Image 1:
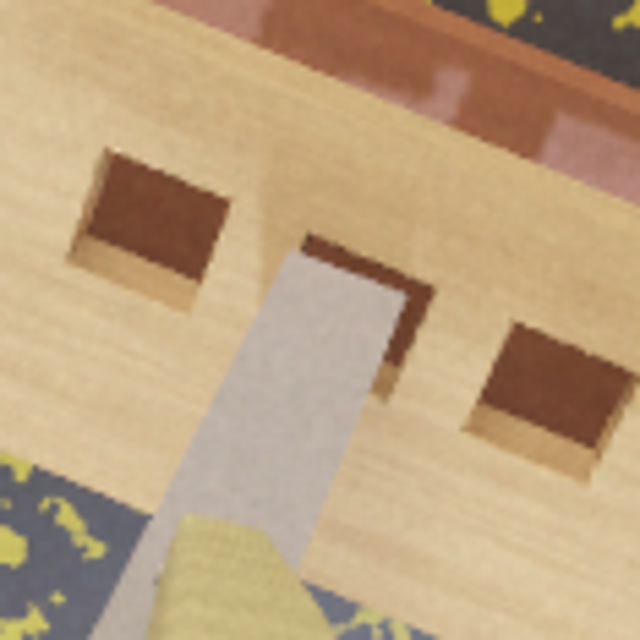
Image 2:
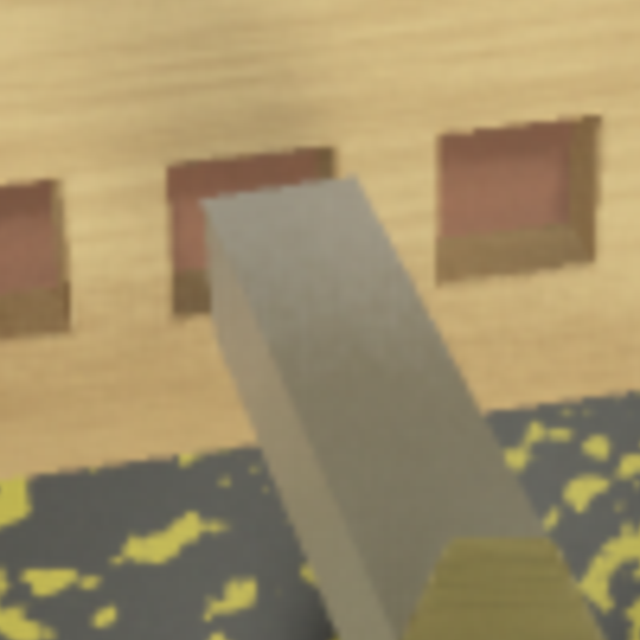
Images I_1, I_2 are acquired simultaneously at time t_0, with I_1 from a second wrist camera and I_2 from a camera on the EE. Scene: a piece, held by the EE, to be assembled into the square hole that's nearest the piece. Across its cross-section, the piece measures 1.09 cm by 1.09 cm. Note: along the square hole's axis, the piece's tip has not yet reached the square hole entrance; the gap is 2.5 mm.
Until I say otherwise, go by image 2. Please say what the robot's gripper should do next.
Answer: Shift the piece 1 mm left and 1 mm to the near side. Then guide it straight in.
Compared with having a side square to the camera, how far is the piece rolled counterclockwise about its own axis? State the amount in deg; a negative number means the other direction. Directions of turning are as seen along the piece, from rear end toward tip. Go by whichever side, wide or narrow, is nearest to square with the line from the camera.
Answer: -19
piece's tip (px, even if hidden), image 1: [329, 322]
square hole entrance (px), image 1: [348, 319]
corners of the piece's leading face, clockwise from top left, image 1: [294, 253], [401, 295], [364, 389], [260, 348]
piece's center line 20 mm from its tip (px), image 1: [282, 427]
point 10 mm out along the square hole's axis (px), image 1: [326, 369]
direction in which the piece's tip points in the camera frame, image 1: [0.24, -0.50, 0.83]
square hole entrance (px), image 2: [255, 234]
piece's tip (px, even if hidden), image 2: [282, 252]
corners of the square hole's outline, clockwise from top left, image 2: [166, 167], [337, 147], [340, 298], [175, 319]
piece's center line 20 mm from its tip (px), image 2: [350, 398]
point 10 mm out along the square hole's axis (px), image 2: [287, 302]
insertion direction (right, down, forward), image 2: [-0.28, -0.56, 0.78]
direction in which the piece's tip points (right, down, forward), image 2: [-0.28, -0.56, 0.78]
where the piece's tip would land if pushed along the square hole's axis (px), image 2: [274, 236]
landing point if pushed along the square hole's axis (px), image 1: [335, 310]
